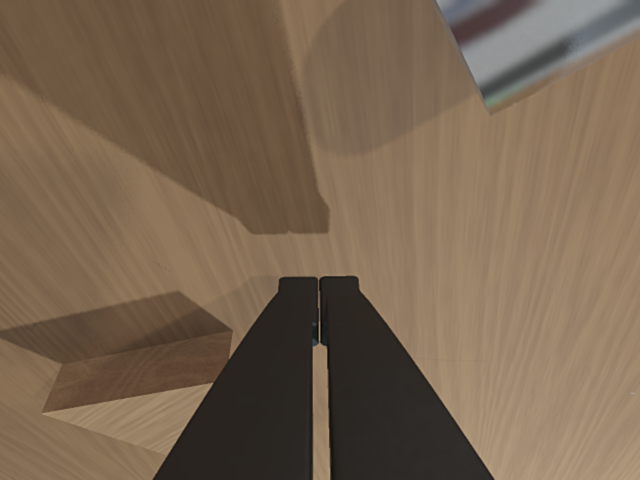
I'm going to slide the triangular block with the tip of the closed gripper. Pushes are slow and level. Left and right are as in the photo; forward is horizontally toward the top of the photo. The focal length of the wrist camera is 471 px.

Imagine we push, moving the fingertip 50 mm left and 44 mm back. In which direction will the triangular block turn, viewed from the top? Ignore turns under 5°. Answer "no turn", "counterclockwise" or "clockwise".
clockwise
